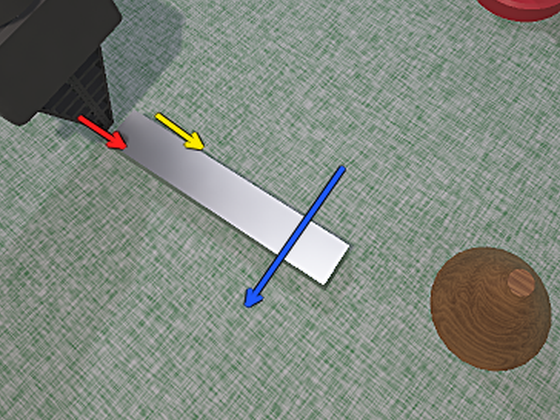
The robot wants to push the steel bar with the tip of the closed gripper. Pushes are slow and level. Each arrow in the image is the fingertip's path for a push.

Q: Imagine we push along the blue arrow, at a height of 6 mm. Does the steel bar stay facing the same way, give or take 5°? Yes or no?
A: No
